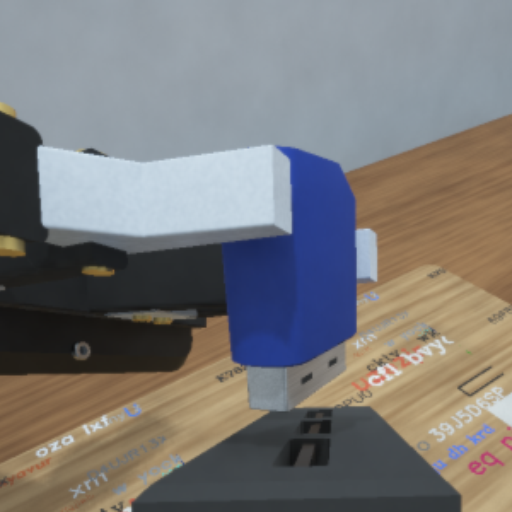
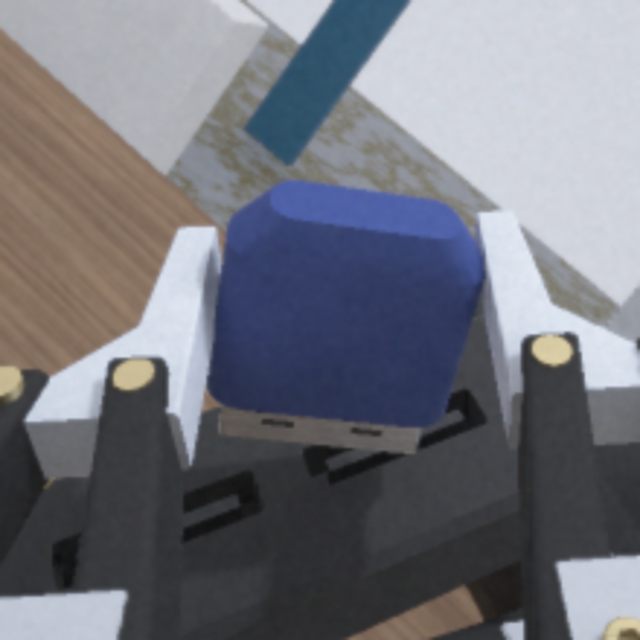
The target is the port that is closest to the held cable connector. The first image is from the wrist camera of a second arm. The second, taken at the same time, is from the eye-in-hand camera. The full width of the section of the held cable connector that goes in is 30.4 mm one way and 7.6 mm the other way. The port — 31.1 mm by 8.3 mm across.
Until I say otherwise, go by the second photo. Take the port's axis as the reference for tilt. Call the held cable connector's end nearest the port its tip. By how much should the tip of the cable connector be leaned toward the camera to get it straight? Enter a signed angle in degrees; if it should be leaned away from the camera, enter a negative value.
-4°
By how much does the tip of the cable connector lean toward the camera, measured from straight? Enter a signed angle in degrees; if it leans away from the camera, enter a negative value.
4°
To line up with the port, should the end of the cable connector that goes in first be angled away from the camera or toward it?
away
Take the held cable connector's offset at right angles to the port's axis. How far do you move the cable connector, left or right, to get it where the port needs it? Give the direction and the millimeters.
12.3 mm right
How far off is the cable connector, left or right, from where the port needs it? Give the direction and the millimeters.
12.3 mm left
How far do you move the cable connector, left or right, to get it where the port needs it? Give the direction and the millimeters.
12.3 mm right
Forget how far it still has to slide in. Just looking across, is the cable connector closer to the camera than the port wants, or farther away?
closer
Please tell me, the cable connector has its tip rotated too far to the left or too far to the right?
Too far to the left.
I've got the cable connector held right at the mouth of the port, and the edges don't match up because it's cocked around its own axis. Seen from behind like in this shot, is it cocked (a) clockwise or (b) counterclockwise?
a
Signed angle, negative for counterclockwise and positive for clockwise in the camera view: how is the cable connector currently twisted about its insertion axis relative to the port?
21°
